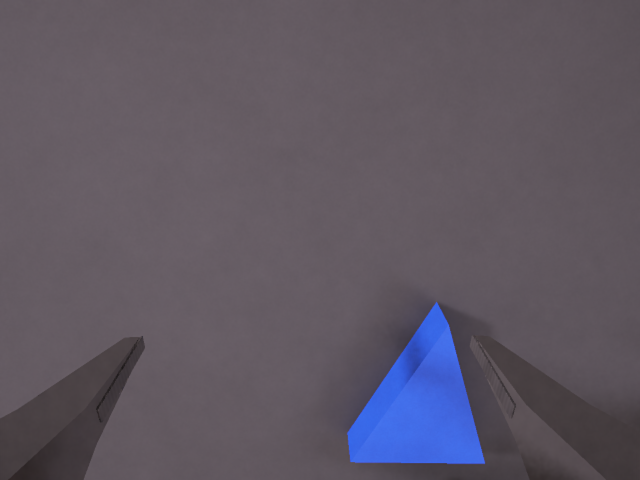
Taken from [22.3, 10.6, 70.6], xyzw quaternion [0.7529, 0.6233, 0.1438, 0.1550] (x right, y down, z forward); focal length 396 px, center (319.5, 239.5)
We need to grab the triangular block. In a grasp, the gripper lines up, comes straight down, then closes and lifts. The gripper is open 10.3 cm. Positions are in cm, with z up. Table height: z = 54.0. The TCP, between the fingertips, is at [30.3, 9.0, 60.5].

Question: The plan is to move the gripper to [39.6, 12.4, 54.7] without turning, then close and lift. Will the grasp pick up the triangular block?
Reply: Yes

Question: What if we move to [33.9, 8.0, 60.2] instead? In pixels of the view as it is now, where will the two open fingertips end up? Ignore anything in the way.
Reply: [156, 420] and [441, 417]

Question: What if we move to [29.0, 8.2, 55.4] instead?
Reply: [159, 241] and [404, 241]

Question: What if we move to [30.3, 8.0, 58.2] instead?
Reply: [142, 305] and [421, 305]
